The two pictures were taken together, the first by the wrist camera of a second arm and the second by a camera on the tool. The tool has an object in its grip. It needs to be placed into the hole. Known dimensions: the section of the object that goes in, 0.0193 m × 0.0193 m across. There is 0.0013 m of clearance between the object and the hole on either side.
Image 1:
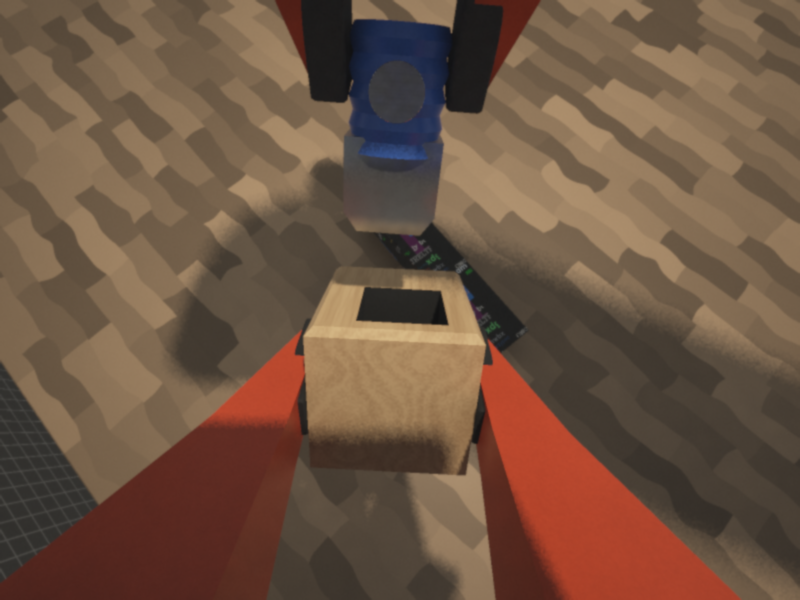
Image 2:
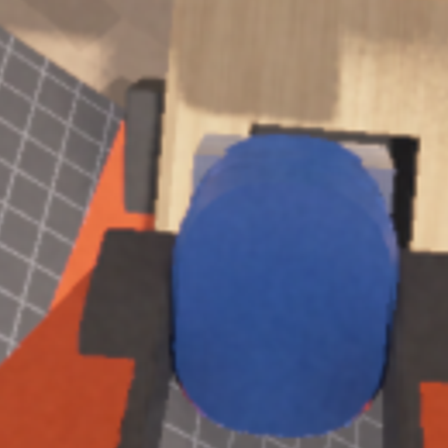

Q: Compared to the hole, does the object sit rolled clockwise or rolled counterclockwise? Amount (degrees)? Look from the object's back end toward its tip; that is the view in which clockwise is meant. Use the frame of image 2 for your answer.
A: 0°
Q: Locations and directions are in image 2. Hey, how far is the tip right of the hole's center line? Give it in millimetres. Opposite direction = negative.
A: -4.2
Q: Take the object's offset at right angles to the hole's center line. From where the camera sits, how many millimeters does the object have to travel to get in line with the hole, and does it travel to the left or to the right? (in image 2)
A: 4.2 mm, to the right
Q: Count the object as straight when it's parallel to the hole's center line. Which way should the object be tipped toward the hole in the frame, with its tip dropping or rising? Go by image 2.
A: dropping
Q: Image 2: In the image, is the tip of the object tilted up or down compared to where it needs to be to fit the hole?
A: up
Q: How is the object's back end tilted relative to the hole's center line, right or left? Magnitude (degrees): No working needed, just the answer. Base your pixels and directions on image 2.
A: right, 1°
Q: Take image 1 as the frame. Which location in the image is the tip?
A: (389, 221)
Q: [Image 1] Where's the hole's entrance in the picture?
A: (402, 304)
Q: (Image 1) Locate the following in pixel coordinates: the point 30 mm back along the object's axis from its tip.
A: (398, 79)
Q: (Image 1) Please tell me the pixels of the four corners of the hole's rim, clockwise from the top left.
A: (364, 286), (441, 290), (449, 325), (355, 320)
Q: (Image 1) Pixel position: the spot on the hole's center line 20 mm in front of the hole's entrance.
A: (406, 228)
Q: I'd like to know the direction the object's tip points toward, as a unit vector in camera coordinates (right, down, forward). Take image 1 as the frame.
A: [-0.07, 0.85, 0.52]
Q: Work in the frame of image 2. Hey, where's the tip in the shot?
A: (289, 218)
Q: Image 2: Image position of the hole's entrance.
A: (328, 214)
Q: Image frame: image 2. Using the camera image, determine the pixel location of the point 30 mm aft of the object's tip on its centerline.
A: (284, 285)
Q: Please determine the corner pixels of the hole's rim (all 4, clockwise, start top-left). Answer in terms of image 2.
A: (249, 122), (420, 136), (407, 308), (235, 293)
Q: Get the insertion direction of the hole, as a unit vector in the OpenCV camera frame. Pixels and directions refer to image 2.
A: [0.04, 0.02, 1.00]
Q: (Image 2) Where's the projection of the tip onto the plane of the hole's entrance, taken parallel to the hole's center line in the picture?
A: (295, 209)
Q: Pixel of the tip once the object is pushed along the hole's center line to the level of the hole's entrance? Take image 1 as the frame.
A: (386, 303)
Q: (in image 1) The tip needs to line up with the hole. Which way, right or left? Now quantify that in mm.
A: right, 4.3 mm
